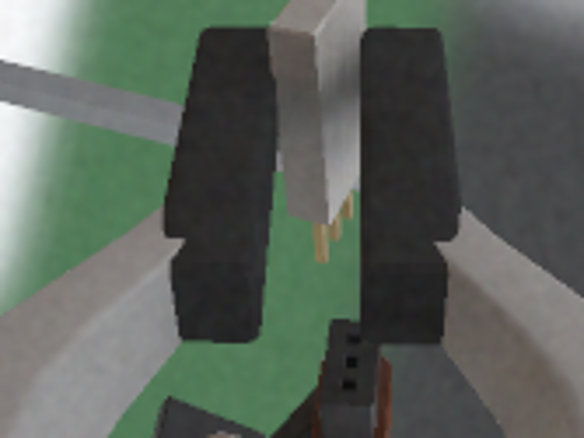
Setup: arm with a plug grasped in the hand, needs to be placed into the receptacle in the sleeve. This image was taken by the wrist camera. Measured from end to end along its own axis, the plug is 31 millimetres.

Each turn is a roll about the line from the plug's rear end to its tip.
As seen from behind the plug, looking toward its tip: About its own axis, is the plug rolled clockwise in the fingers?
yes
